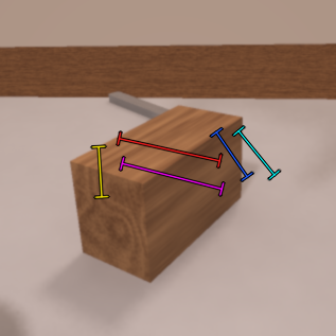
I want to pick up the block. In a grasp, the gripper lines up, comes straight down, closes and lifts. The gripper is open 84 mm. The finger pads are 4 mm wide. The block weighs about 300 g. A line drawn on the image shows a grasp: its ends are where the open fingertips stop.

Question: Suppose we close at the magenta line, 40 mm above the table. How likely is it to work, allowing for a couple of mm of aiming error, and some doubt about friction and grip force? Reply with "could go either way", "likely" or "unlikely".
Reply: likely
